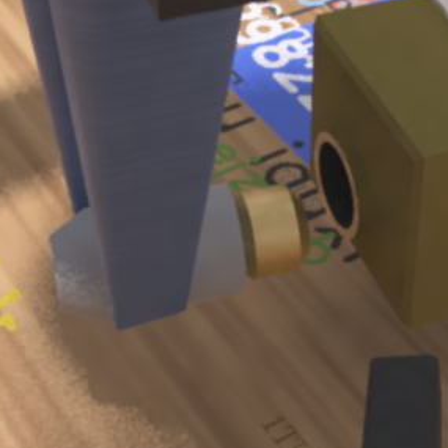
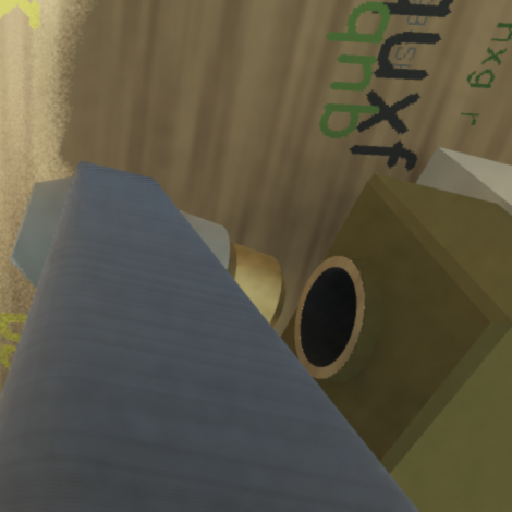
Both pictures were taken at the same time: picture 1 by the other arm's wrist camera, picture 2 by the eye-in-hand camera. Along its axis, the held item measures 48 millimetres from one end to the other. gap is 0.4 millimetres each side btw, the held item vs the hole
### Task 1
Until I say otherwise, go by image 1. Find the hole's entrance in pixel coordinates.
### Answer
(335, 185)

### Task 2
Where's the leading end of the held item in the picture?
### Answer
(302, 225)

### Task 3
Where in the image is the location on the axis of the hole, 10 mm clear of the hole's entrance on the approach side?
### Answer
(289, 197)

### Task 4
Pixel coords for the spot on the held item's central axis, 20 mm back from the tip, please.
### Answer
(203, 244)

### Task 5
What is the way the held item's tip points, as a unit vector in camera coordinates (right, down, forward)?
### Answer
[0.94, -0.14, 0.31]

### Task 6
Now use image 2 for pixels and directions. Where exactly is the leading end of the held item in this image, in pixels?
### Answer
(267, 304)

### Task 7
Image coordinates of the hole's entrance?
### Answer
(326, 316)

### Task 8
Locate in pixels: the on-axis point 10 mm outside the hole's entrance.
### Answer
(273, 305)

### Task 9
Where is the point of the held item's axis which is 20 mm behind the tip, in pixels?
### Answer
(169, 271)

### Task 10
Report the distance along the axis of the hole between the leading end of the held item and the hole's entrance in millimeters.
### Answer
8.6 mm

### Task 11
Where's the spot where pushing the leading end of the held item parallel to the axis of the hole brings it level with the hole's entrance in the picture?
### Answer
(309, 313)

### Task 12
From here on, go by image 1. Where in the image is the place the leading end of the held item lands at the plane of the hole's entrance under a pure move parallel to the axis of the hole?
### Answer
(341, 213)

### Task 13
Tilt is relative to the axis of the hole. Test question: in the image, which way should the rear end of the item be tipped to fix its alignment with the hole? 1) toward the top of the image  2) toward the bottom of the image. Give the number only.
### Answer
2

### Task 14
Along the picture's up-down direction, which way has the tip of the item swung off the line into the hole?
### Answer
Downward

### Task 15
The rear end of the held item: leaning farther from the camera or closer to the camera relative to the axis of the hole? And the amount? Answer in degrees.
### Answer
5° farther

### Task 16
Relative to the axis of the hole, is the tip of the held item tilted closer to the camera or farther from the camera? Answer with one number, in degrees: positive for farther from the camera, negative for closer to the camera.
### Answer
-5
